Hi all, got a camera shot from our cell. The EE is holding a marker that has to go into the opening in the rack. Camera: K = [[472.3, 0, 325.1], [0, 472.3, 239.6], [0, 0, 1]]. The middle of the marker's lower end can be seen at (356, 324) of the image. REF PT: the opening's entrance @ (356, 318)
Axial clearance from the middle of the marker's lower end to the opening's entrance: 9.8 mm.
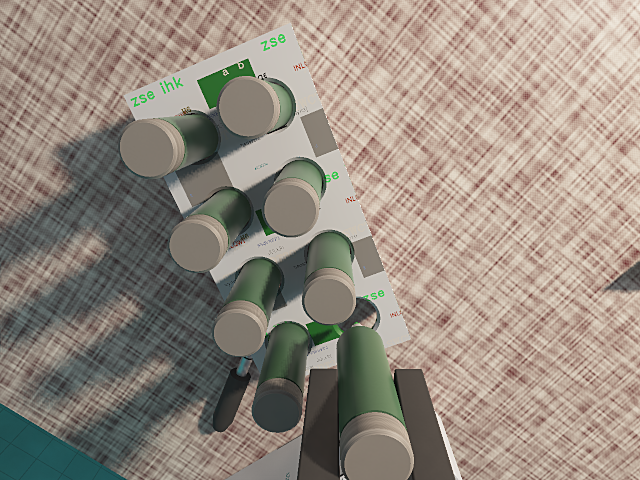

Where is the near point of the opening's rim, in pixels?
(353, 299)
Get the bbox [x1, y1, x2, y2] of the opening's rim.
[334, 299, 377, 338]
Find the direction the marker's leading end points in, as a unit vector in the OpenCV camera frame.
[0.01, -0.20, 0.98]
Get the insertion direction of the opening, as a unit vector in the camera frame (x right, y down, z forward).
[0.01, -0.28, 0.96]
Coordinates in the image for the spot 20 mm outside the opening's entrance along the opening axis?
(358, 339)
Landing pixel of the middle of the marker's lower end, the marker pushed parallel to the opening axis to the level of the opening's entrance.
(355, 314)
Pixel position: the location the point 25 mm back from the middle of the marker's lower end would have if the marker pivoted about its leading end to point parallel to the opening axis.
(359, 352)
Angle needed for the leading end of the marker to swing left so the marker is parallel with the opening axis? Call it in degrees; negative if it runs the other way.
-1
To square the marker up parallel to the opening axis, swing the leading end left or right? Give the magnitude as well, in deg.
1° right
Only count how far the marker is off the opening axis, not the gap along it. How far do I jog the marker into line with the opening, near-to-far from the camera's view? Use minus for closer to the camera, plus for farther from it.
+2.2 mm
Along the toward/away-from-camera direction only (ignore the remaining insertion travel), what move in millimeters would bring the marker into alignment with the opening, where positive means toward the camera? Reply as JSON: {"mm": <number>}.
{"mm": -2.2}
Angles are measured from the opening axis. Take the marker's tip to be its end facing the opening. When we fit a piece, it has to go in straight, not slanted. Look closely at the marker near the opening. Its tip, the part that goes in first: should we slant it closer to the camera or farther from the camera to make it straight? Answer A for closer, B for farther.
A
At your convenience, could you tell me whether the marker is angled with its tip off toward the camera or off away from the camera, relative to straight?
Away
